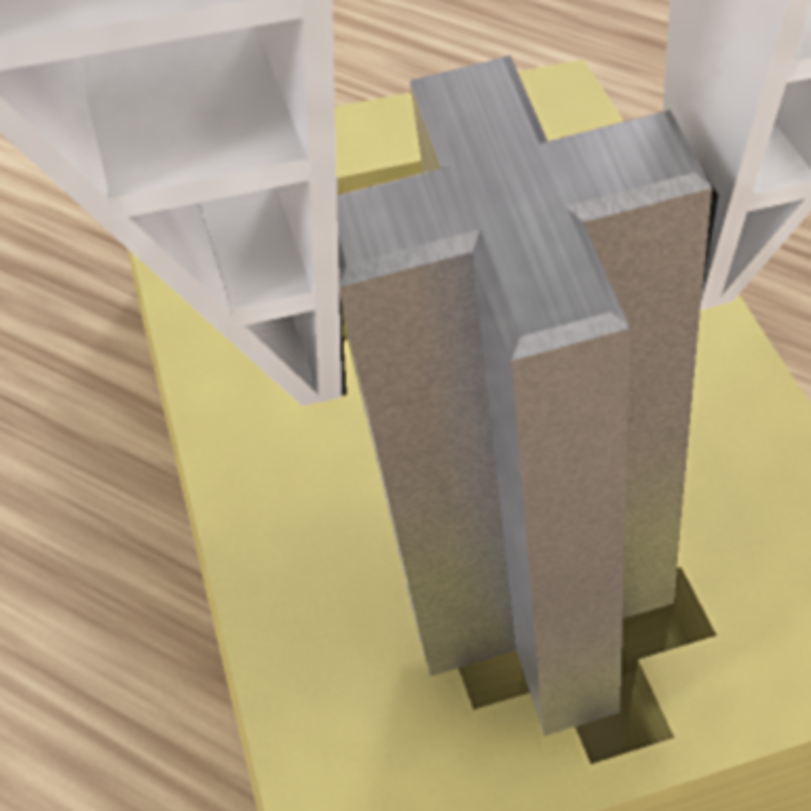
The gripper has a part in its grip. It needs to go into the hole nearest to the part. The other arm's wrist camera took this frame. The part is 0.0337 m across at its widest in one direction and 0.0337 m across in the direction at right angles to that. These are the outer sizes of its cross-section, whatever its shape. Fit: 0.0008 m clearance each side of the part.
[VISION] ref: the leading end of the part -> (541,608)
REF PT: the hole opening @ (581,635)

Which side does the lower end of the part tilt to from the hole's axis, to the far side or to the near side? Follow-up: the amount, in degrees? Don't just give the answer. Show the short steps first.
Lower end at (541,608)
50 mm back along its center line: (527,411)
If it were straight, that would be at (564,359)
The difference has a component of 52.2 px to the near side
At about 6.93 px/mm, that's 52.2 / 6.93 = 7.5 mm
Its rear end leans asin(7.5 / 50) = 9° that way, so its lower end points to the far side
=> Far side, 9 degrees
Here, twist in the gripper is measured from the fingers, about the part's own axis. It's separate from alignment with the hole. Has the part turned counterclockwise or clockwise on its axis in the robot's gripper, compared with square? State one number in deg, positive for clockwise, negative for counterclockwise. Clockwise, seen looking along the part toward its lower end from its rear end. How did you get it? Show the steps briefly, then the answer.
Across its lower end, its midline runs from (429,642) to (651,575)
Square in the fingers, that would run from (431,647) to (649,571)
So it's rolled about 3° clockwise
=> 3
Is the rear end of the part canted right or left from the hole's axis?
Left
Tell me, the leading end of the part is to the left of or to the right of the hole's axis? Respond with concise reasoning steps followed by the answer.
Lower end at (541,608), hole at (581,635)
Gap along the axis ≈ 5.7 mm
Pushed straight in, it lands at (539,631)
Its miss has a component of 41.9 px left
Scale that way ≈ 7.33 px/mm
Offset = 41.9 / 7.33 = 5.7 mm
=> Left
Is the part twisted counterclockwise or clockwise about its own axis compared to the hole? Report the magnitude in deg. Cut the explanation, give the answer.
Clockwise, 3 degrees
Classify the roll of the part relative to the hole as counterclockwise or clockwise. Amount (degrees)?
Clockwise, 3 degrees
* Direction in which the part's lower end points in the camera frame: [0.07, 0.63, 0.77]
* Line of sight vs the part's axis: 24 degrees
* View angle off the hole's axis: 32 degrees
